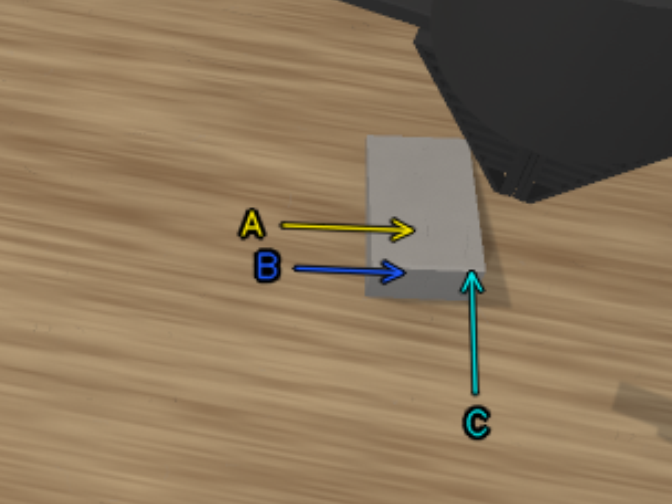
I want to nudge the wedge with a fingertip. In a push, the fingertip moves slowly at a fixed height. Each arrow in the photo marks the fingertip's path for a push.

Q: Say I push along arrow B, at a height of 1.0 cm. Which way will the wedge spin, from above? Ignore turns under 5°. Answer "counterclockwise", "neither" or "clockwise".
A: counterclockwise
